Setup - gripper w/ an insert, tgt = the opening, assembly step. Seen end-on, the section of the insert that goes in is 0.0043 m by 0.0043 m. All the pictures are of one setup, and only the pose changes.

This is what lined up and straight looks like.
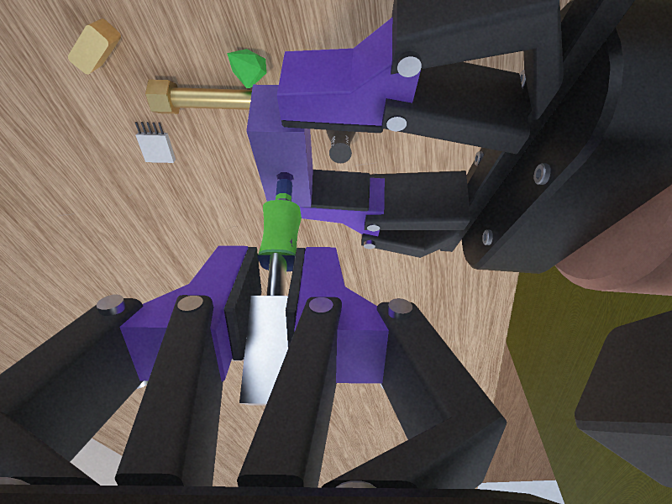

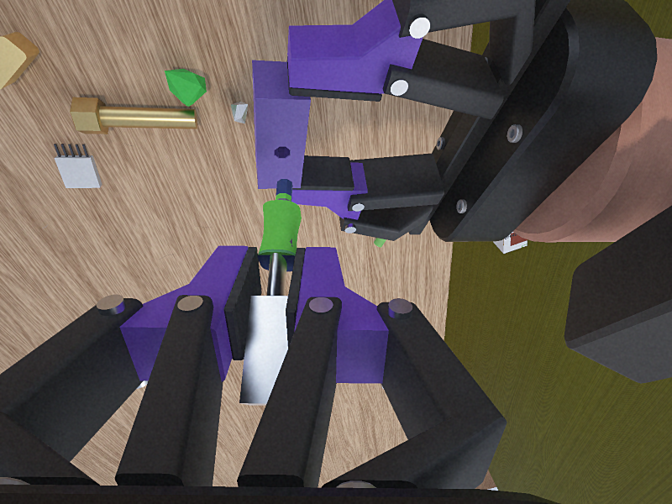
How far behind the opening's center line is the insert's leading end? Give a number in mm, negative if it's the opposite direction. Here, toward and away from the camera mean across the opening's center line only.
1.5
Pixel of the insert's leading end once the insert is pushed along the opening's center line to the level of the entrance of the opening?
[281, 156]
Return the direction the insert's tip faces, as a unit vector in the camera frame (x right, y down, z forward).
[0.01, -0.91, 0.41]
